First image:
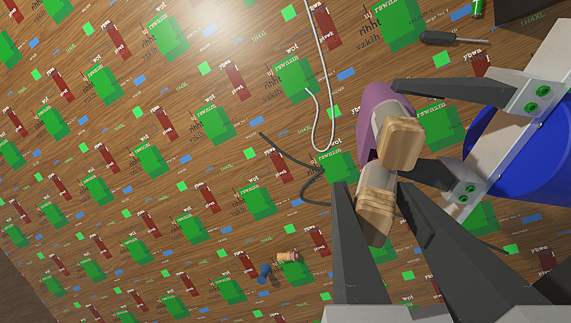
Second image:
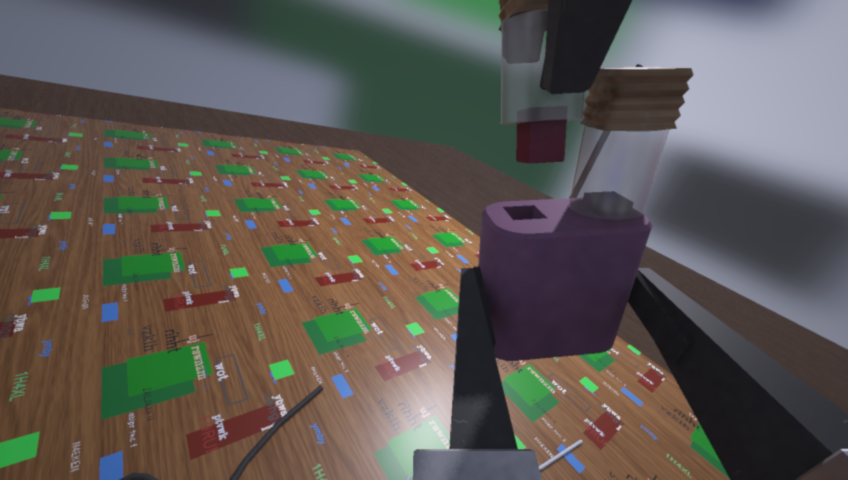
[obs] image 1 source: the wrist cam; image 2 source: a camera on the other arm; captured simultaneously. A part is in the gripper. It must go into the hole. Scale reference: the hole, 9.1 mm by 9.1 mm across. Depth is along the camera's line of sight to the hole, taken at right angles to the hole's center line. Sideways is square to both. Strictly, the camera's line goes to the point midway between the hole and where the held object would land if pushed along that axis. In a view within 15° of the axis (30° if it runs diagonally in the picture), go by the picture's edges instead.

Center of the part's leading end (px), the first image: (380, 166)
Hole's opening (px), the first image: (377, 156)
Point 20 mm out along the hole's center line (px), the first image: (382, 177)
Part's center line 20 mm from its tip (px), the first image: (376, 190)
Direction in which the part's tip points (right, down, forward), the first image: [0.40, -0.51, 0.76]
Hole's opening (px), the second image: (524, 212)
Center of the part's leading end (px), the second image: (539, 161)
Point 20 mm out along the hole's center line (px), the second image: (534, 134)
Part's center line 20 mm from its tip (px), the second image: (542, 74)
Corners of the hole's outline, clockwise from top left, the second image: (502, 206), (534, 205), (548, 218), (513, 220)
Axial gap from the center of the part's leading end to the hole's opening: 13.2 mm
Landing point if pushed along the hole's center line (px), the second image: (532, 210)
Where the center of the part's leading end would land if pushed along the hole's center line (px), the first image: (377, 152)
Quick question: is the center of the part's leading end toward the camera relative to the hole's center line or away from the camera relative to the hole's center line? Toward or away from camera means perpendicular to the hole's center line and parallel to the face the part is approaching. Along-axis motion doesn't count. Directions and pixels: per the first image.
Toward
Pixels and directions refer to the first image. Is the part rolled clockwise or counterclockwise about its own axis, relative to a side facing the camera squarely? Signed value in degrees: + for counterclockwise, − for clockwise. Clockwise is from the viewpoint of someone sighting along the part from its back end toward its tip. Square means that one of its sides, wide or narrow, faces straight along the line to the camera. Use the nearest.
-6
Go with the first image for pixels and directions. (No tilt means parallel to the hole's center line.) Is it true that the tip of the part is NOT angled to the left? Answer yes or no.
yes
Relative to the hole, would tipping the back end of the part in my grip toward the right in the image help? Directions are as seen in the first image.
Yes
